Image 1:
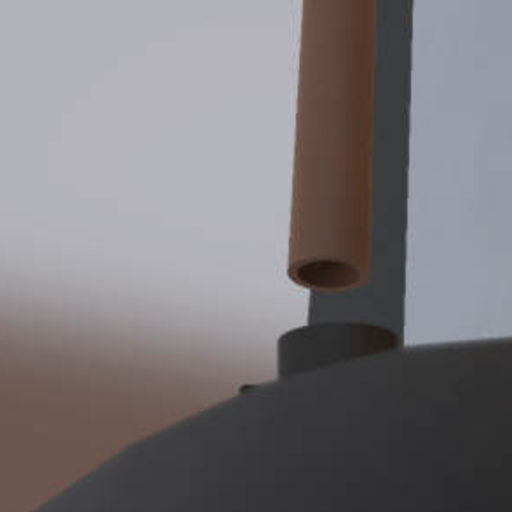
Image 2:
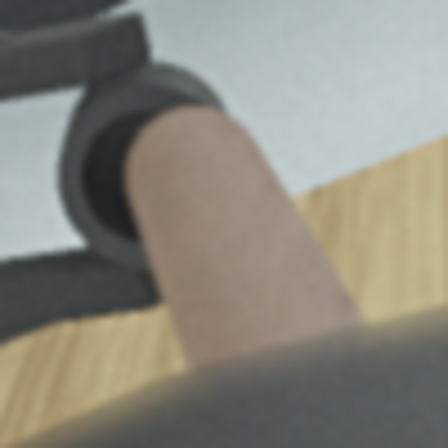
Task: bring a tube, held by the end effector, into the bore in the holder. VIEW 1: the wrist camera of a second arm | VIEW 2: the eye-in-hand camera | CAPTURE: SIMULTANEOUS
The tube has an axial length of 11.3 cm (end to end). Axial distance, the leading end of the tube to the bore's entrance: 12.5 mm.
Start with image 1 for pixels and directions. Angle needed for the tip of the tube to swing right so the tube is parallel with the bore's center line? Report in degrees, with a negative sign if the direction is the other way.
3
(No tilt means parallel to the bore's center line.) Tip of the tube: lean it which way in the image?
Right
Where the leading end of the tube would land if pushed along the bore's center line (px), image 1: (330, 352)
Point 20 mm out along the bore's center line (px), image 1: (334, 217)
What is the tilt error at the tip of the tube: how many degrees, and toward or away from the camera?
4° toward the camera
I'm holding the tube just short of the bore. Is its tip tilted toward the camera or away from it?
Toward the camera.
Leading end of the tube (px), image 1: (328, 274)
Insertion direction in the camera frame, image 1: [0.00, 0.93, -0.38]
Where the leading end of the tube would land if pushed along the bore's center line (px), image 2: (194, 156)
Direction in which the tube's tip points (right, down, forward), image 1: [-0.06, 0.90, -0.44]
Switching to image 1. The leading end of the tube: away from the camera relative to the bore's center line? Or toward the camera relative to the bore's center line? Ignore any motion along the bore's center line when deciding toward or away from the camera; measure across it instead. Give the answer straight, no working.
Away
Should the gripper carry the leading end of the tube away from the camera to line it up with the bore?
No
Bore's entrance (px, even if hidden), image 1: (338, 342)
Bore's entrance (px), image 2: (148, 176)
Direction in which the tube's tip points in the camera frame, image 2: [-0.08, -0.16, 0.98]
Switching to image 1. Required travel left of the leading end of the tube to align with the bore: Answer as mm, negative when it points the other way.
-1.2
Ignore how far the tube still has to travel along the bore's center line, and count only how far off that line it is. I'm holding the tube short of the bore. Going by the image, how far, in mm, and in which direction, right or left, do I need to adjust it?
1.2 mm, right
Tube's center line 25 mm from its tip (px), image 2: (222, 232)
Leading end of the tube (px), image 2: (196, 175)
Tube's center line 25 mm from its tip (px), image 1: (333, 136)
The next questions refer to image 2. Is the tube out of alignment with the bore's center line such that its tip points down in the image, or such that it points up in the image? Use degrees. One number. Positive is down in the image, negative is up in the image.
-3
